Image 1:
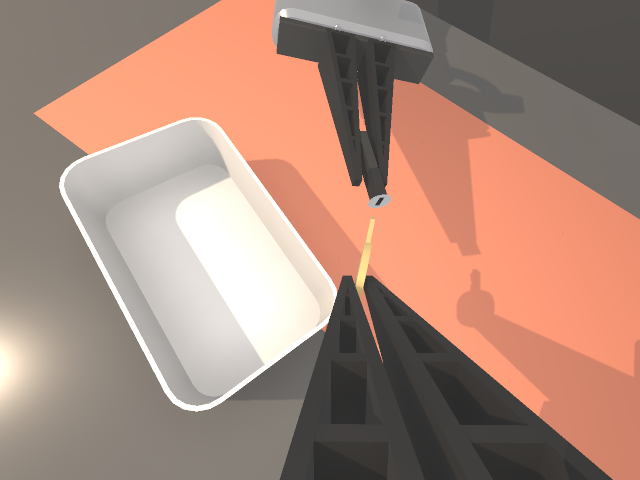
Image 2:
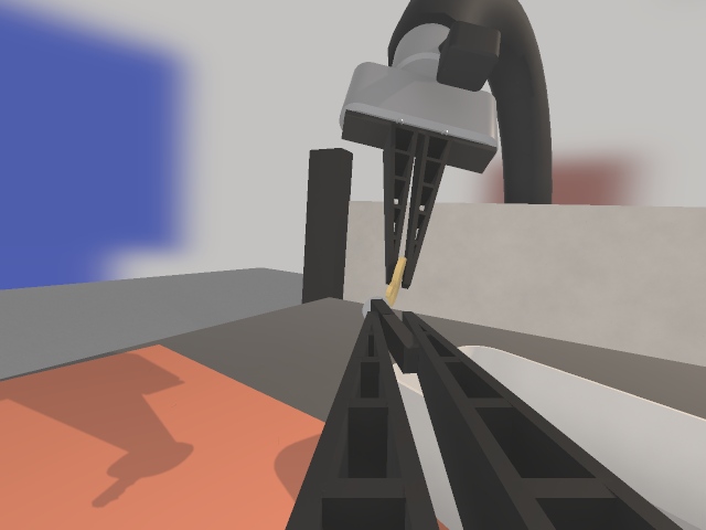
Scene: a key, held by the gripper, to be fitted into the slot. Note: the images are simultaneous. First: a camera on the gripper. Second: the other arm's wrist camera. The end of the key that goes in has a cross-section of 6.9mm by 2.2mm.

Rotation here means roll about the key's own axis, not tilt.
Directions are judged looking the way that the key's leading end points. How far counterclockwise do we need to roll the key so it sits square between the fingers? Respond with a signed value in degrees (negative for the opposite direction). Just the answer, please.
1
